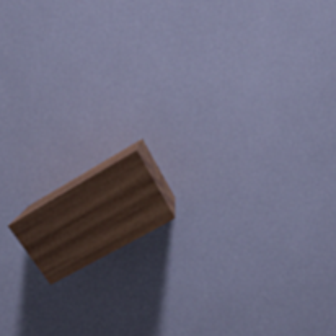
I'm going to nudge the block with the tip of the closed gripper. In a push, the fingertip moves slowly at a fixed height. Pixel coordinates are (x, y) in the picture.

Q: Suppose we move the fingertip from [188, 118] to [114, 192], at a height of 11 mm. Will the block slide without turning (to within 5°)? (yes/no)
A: yes
